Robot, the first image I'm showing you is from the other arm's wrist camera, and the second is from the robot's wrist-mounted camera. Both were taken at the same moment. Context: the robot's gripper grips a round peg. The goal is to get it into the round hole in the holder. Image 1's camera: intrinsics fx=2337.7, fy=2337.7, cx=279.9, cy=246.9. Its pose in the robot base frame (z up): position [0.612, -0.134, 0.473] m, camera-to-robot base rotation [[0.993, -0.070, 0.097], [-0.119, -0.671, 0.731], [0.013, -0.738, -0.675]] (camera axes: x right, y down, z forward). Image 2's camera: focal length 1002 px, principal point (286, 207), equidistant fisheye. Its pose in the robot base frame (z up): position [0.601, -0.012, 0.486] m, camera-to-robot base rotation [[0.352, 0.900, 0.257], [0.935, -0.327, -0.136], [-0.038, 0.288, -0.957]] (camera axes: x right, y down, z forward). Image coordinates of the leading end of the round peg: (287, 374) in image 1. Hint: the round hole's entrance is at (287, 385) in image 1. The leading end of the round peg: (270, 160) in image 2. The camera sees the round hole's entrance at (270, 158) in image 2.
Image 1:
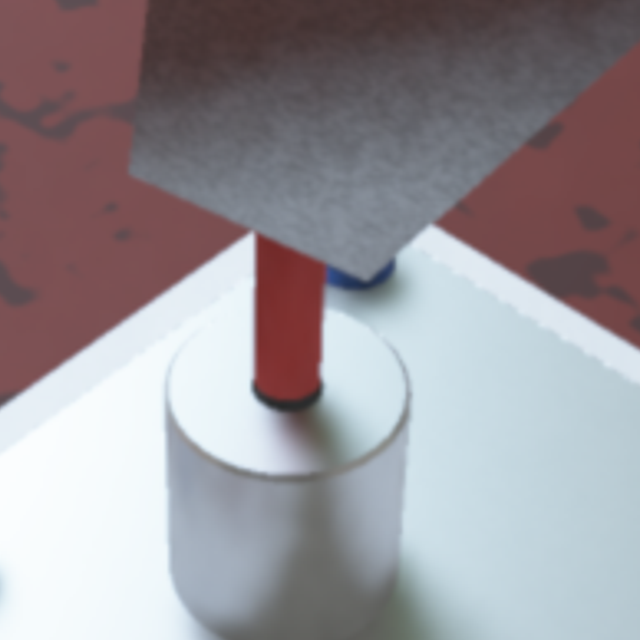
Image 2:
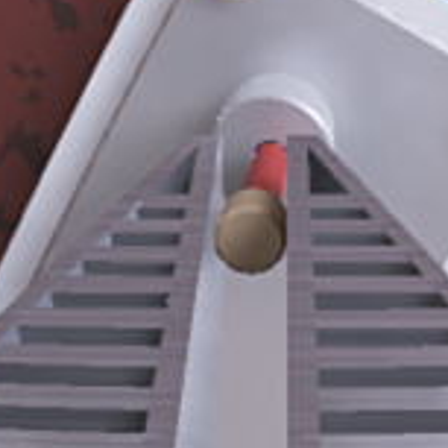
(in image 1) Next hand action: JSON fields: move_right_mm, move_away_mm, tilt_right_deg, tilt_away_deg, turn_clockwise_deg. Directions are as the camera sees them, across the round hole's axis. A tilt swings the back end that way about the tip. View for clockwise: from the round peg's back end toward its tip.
{"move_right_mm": 0.0, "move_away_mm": 0.0, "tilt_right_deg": 0, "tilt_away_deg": 0, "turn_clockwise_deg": 0}
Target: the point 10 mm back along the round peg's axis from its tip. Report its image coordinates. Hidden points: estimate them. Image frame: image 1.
(289, 262)
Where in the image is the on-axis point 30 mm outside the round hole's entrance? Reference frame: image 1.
(295, 16)
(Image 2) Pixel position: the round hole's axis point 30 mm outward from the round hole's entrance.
(253, 232)
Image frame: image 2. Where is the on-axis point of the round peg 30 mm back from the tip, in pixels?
(251, 236)
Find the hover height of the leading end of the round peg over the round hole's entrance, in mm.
1.1 mm
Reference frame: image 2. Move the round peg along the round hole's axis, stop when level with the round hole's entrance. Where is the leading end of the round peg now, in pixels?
(270, 158)
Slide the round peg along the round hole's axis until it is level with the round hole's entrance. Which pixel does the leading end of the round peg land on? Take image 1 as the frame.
(286, 385)
